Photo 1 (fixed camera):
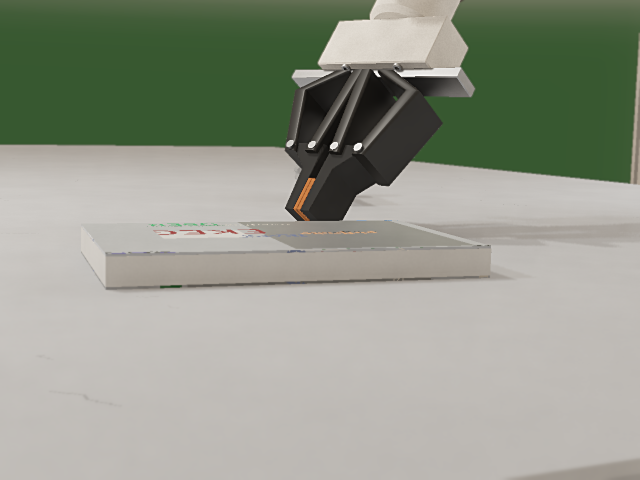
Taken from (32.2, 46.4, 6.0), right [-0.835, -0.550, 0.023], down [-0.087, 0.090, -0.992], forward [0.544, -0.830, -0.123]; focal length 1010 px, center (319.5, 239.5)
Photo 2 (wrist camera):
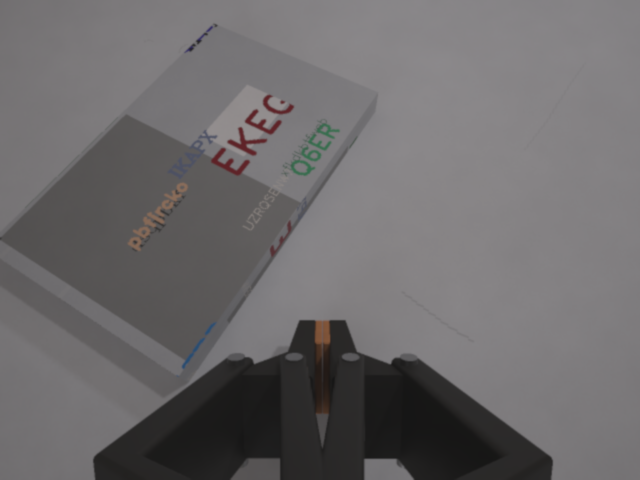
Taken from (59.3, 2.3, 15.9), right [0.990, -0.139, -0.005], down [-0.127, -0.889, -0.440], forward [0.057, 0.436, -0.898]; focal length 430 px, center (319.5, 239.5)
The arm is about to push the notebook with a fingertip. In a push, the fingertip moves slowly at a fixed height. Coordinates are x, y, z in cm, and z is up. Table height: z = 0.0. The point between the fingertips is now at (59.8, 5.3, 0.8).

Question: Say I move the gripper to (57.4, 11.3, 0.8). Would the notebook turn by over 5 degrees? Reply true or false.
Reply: false
